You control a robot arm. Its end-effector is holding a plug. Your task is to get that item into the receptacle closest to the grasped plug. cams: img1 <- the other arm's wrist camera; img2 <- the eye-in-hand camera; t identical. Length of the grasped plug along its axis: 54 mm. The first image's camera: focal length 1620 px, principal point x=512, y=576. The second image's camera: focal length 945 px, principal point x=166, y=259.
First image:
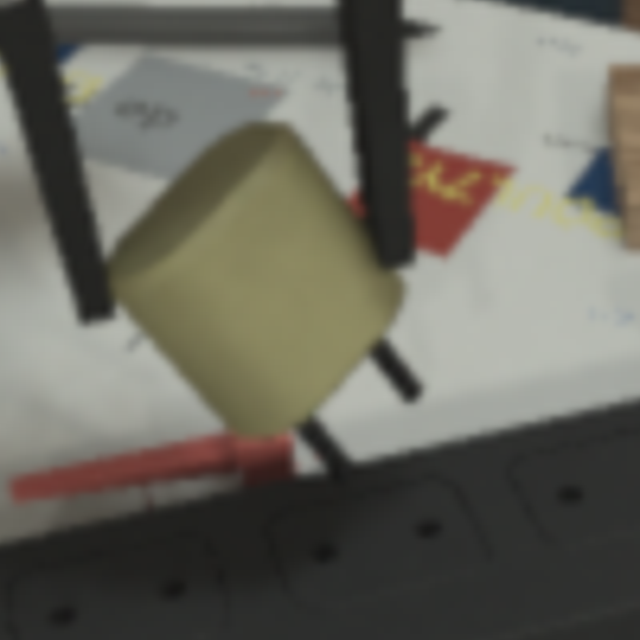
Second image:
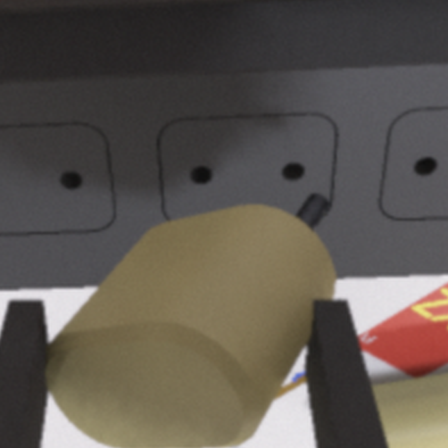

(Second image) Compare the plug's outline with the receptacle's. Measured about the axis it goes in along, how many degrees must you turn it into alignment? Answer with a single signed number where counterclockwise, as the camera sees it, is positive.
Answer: -28 degrees
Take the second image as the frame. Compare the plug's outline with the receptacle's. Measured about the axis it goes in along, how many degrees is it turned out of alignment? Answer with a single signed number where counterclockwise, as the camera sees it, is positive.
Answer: +28 degrees
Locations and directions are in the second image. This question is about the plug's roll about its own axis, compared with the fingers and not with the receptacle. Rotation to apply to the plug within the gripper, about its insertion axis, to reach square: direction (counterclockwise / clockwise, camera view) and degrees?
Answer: clockwise, 30°
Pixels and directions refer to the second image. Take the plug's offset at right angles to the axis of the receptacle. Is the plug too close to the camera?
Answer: Yes.
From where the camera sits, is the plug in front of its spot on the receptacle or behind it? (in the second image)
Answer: in front
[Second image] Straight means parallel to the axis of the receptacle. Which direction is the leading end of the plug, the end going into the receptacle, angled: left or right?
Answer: right
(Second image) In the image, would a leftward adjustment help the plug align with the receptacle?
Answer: Yes
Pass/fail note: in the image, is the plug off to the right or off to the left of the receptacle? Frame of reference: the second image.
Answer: Off to the right
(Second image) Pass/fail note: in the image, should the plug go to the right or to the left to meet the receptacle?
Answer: To the left
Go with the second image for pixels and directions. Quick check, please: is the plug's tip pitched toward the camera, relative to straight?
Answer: No
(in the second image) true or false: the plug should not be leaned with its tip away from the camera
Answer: true
